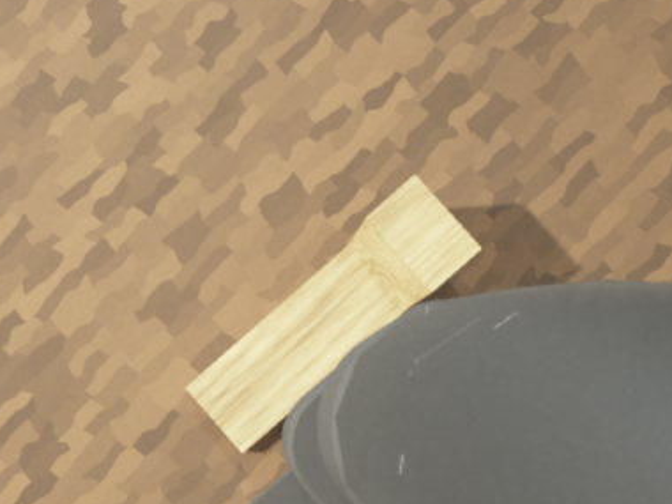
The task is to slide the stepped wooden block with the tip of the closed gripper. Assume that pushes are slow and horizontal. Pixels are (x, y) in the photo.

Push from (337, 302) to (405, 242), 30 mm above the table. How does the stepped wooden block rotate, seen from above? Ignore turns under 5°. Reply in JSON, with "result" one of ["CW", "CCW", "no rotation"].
{"result": "no rotation"}
